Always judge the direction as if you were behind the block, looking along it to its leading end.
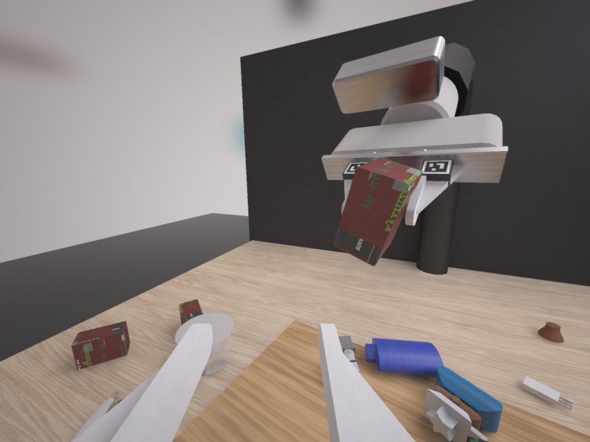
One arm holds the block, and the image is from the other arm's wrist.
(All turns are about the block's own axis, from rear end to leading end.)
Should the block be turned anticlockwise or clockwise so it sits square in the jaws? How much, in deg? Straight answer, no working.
18° clockwise
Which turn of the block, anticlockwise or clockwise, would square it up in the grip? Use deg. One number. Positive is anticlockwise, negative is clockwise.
-18
